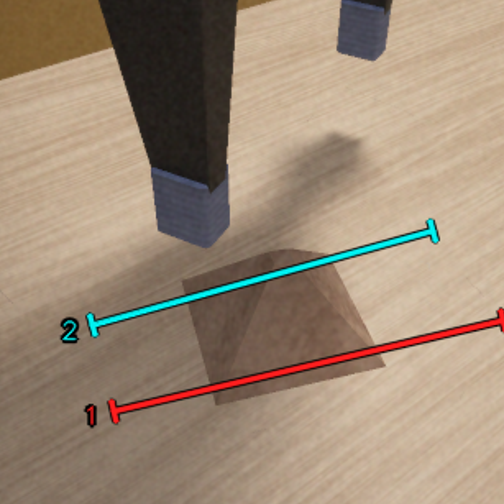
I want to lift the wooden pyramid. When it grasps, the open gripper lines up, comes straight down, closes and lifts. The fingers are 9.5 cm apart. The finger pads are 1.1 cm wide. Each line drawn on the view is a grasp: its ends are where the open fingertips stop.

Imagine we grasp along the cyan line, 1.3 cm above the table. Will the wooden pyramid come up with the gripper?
No
